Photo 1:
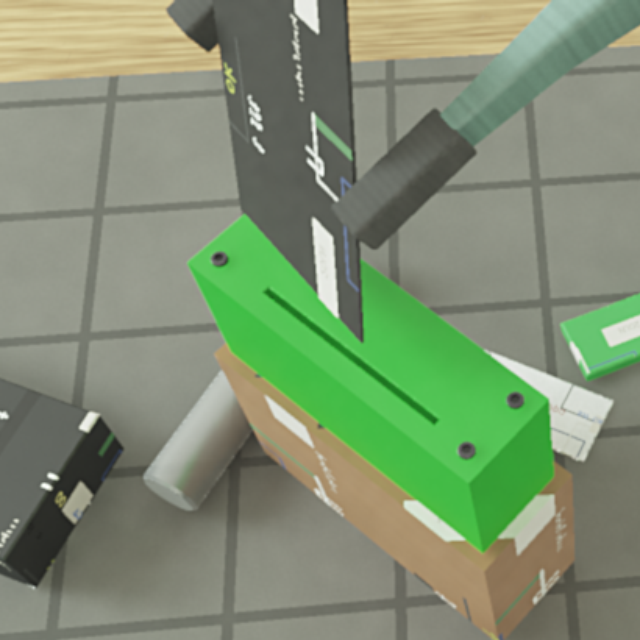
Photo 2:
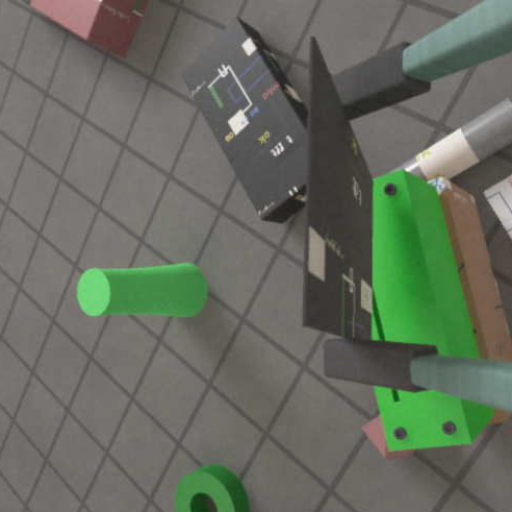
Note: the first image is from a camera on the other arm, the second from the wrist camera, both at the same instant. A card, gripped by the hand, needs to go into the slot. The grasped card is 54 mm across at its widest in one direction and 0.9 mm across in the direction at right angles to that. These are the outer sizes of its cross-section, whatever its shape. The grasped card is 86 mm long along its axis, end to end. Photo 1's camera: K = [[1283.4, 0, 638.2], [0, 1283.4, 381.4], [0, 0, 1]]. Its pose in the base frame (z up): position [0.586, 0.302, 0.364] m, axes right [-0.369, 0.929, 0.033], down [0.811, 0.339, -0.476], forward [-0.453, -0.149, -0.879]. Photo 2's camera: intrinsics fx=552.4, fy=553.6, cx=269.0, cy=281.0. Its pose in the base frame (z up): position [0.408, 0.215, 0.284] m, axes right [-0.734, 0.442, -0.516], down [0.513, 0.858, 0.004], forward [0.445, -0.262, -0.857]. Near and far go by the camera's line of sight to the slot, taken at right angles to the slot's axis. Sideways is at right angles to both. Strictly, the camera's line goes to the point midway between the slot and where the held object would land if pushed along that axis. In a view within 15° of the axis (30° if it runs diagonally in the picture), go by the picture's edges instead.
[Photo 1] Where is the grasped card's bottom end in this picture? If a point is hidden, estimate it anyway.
[300, 274]
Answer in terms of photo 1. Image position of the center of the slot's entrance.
[349, 354]
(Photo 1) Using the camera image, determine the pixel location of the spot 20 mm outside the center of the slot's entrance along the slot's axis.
[334, 308]
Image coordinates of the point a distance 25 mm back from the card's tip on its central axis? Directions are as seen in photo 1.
[292, 188]
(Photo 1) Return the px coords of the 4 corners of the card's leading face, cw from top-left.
[243, 213], [247, 212], [361, 339], [357, 340]
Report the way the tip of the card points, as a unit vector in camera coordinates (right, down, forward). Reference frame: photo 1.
[-0.12, 0.68, 0.72]
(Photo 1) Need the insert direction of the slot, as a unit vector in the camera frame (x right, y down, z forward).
[-0.03, 0.48, 0.88]
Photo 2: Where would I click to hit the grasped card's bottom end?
[371, 261]
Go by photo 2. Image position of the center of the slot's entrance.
[377, 321]
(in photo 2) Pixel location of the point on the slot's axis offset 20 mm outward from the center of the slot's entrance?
[355, 325]
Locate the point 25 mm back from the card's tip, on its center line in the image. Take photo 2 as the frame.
[359, 245]
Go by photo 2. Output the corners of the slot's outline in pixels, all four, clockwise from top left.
[357, 245], [362, 244], [399, 400], [394, 401]
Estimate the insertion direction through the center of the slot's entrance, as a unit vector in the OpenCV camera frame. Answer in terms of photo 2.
[0.52, 0.00, 0.86]
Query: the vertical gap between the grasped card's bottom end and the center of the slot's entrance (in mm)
8.1 mm
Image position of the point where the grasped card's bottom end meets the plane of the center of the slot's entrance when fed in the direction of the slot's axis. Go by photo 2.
[379, 261]
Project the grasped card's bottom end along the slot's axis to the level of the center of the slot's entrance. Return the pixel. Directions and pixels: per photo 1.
[306, 292]
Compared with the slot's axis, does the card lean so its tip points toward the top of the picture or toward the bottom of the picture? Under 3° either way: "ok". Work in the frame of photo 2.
down
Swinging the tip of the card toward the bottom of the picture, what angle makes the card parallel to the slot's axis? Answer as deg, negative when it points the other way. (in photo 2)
-7.7
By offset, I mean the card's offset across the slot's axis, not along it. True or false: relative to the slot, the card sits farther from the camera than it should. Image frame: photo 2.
False
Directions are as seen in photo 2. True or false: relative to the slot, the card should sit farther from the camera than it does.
True
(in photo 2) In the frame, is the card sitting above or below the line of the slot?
Above
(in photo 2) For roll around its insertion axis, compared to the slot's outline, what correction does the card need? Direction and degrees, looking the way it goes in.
Counterclockwise 12.5°
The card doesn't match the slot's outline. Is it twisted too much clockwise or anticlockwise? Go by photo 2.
clockwise
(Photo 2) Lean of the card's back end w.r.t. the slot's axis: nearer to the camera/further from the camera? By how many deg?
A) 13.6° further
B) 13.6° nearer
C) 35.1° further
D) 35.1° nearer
B
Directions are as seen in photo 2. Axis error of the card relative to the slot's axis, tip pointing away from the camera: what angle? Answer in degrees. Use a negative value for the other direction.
13.6
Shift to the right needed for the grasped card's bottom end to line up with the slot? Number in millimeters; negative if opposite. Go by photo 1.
4.5
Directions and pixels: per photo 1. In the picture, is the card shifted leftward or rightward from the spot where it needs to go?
It's shifted leftward.
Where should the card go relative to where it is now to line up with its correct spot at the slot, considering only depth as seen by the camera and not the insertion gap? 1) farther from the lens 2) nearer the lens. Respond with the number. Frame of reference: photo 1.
2
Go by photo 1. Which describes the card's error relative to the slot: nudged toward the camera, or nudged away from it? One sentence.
It's nudged away from the camera.
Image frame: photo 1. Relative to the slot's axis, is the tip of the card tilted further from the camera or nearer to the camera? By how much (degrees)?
nearer, 11.8°
